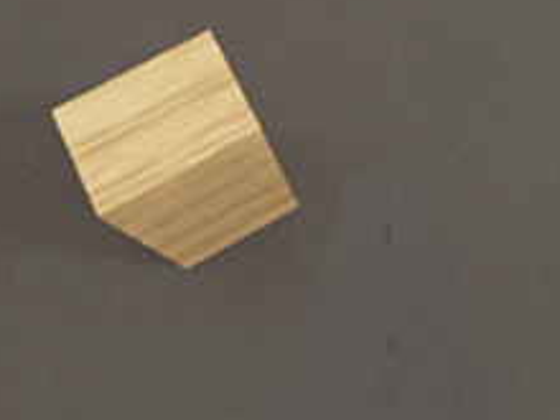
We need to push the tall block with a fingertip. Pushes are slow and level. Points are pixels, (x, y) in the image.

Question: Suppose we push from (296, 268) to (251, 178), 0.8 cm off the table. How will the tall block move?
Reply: It slides, and turns counterclockwise by about 35° (seen from above).
